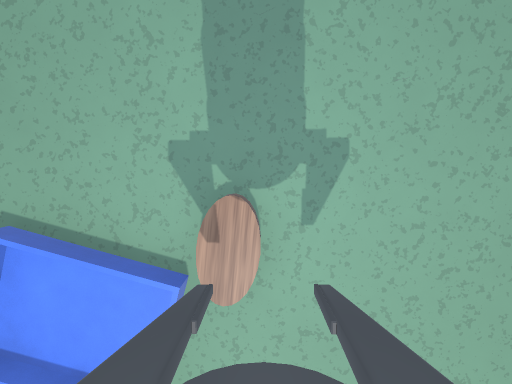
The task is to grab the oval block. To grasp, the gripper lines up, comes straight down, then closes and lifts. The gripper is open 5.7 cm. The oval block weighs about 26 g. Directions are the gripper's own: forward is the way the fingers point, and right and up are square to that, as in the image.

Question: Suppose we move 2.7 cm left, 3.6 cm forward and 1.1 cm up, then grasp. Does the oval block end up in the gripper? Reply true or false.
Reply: true

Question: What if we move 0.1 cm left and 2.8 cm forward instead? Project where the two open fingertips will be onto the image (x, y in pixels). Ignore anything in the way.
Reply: (219, 268) and (302, 268)

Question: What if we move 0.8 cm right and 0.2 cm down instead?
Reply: (226, 292) and (327, 292)

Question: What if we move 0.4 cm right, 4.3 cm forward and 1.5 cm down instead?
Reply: (230, 280) and (306, 280)

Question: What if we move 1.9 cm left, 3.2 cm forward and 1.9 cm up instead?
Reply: (195, 240) and (277, 240)

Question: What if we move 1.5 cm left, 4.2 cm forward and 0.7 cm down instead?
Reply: (204, 270) and (280, 270)

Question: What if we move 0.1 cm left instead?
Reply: (211, 288) and (312, 288)
